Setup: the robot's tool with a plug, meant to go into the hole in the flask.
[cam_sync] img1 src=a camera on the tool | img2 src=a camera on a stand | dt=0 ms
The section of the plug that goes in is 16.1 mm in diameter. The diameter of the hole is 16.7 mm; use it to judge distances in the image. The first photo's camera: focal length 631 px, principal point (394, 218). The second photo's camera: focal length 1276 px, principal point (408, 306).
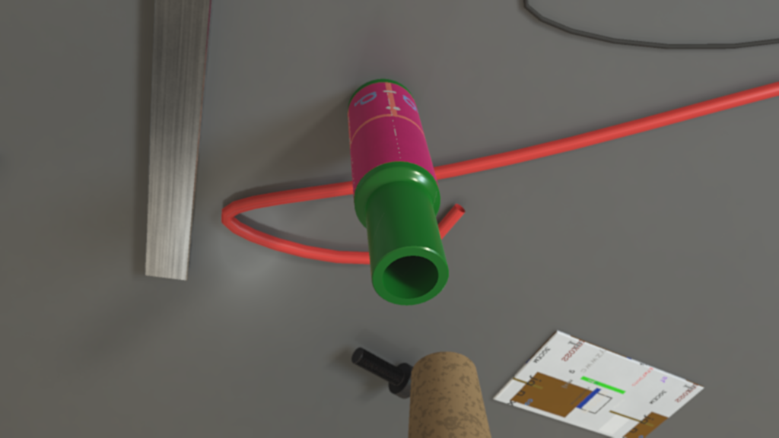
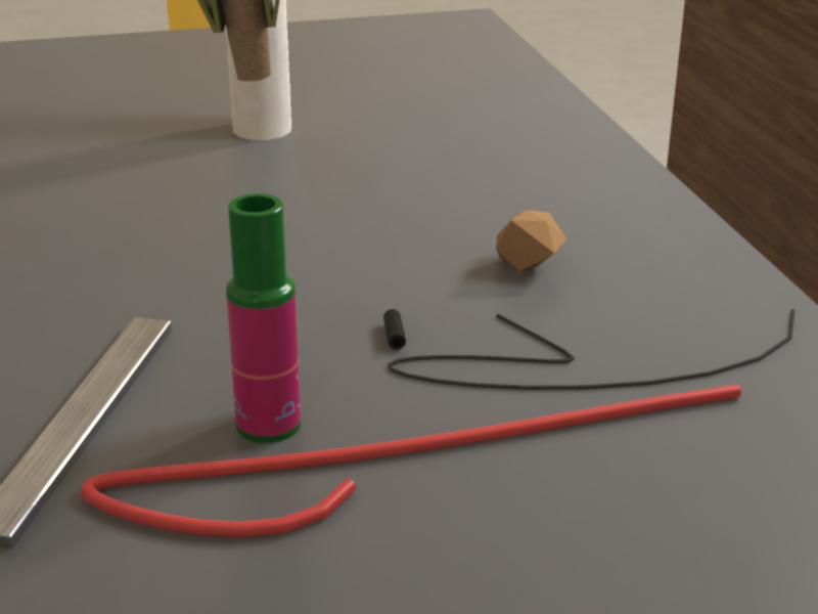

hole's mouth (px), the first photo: (410, 277)
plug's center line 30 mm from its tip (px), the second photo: (243, 3)
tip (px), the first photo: (443, 373)
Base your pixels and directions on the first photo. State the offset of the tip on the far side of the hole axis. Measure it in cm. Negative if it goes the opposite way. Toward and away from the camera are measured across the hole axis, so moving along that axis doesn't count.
-1.58
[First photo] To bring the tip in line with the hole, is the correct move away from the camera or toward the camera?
away
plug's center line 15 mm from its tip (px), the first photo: (448, 434)
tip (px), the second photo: (254, 75)
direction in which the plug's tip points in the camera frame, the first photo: [0.00, -0.58, 0.81]
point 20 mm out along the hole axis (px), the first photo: (418, 326)
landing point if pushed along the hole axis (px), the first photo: (415, 233)
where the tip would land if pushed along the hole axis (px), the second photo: (260, 188)
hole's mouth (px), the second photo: (255, 204)
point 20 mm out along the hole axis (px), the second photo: (252, 159)
